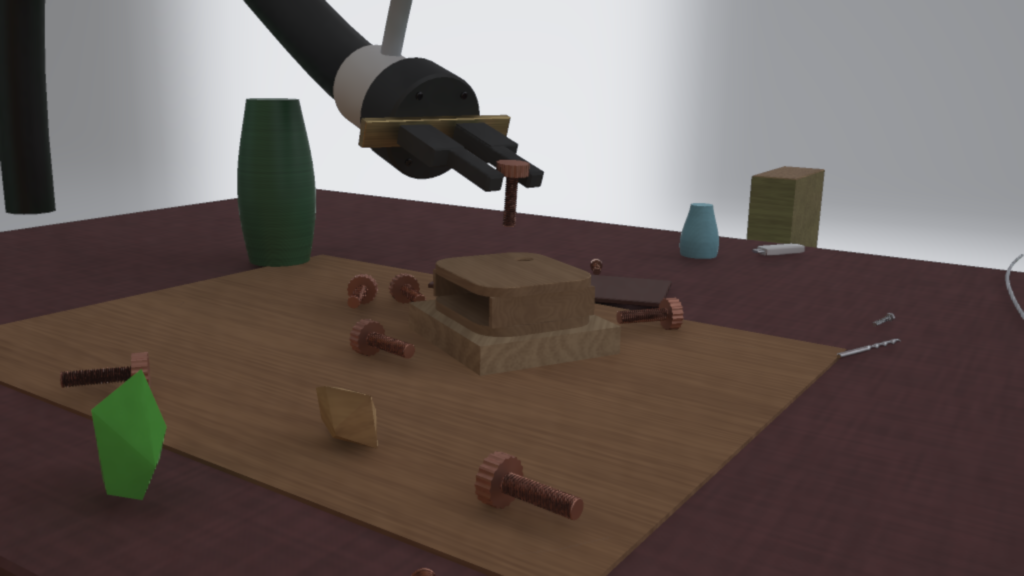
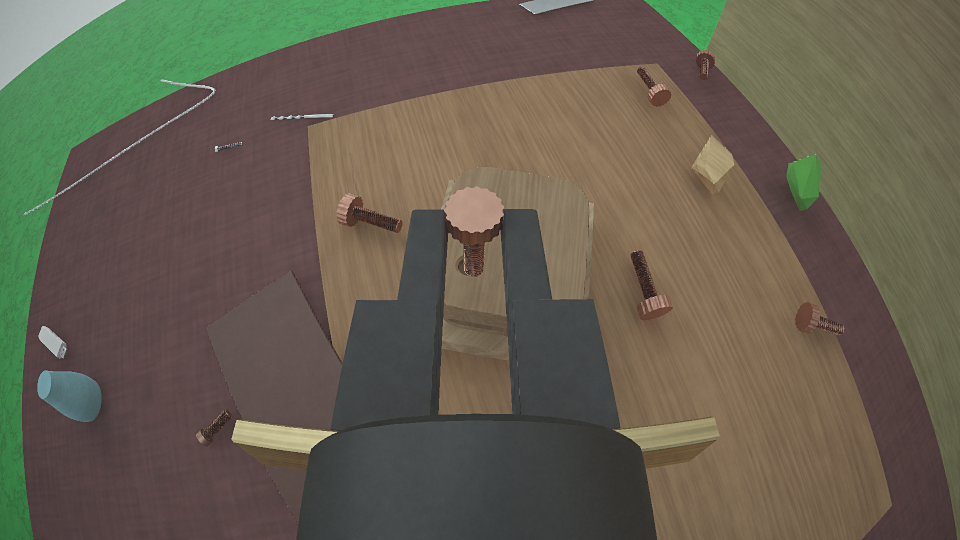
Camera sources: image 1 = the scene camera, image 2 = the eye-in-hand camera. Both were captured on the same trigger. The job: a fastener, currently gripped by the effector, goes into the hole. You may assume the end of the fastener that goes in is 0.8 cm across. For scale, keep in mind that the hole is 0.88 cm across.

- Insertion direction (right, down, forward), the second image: [-0.01, 0.46, 0.89]
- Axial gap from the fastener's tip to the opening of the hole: 18.7 mm
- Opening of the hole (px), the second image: (467, 265)
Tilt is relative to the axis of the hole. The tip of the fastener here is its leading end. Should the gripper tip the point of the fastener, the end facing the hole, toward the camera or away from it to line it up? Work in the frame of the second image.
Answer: Away from it
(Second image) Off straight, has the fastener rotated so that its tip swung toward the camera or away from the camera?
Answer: Toward the camera
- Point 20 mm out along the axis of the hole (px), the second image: (466, 243)
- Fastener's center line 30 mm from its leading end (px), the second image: (474, 222)
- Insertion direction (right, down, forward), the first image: [-0.02, 0.97, 0.24]
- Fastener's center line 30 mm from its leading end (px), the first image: (512, 175)
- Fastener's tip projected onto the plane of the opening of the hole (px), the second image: (474, 288)
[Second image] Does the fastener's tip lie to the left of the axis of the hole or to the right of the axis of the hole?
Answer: Right
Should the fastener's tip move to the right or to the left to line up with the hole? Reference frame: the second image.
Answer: Left
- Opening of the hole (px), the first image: (523, 259)
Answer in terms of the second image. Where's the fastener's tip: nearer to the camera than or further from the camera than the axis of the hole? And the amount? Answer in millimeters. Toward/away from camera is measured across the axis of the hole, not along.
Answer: Nearer, 11.1 mm
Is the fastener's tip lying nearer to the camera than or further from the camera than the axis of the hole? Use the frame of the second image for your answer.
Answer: Nearer
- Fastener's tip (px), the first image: (509, 225)
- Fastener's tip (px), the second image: (473, 268)
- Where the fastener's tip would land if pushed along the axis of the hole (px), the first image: (508, 256)
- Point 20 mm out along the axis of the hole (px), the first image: (524, 225)
